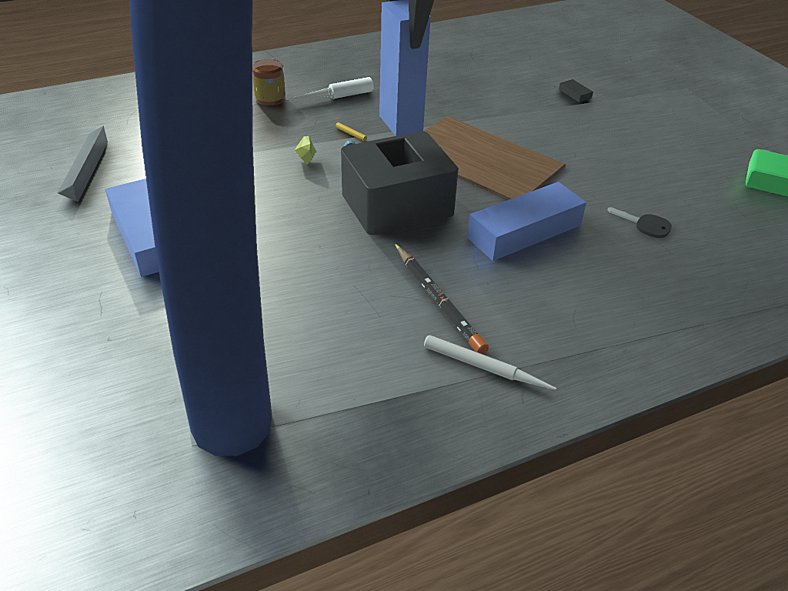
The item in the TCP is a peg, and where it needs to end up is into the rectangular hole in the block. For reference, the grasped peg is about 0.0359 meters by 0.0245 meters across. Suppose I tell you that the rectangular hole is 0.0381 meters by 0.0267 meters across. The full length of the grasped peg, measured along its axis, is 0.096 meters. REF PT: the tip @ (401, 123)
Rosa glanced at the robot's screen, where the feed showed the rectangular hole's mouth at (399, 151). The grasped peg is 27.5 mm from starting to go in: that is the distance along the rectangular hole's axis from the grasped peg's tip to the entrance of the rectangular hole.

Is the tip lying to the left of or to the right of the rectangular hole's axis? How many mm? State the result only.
Right, 0.6 mm
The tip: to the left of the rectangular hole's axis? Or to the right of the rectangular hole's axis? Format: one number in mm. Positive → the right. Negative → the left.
0.6
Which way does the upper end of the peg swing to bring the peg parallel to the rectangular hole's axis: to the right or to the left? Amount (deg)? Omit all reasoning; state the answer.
Left, 0.4°
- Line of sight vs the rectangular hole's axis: 58.4°
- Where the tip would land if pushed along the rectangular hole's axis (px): (400, 151)
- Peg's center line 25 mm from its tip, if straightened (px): (401, 95)
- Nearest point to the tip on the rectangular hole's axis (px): (400, 123)
